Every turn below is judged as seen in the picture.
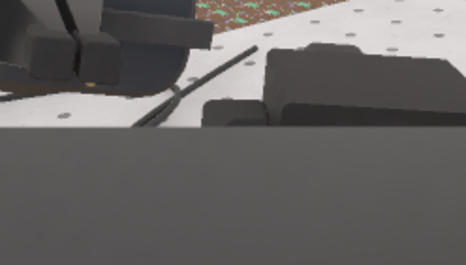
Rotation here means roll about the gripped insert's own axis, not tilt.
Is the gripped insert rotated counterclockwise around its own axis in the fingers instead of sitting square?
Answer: no
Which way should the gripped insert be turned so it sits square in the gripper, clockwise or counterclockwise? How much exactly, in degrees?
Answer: counterclockwise, 4°
